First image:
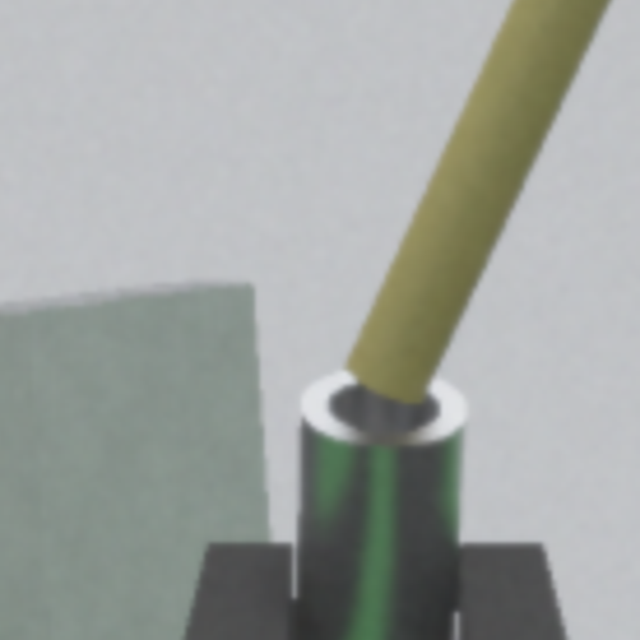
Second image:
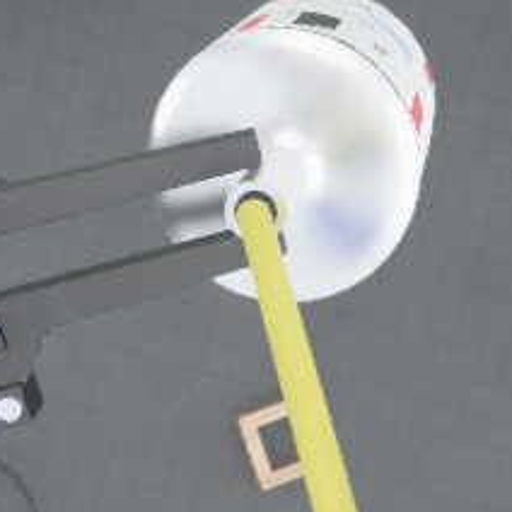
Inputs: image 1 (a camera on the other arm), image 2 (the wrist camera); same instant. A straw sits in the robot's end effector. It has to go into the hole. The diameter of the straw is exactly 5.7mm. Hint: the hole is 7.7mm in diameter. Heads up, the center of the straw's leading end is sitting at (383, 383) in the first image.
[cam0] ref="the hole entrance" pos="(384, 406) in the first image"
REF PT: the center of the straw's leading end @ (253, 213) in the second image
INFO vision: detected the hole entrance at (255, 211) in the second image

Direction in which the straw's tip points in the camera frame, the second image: [-0.19, -0.65, 0.73]
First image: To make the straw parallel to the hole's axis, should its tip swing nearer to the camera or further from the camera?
Further
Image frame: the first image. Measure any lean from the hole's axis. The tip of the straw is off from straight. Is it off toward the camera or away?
toward
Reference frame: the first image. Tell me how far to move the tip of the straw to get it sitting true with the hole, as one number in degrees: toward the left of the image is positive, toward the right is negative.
-22°
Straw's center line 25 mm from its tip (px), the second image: (275, 295)
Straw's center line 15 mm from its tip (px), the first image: (478, 179)
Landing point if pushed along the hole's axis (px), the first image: (382, 407)
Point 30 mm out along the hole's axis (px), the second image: (227, 256)
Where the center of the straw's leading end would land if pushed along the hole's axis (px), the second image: (254, 211)
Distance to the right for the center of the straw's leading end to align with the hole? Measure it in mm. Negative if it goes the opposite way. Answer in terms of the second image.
0.2
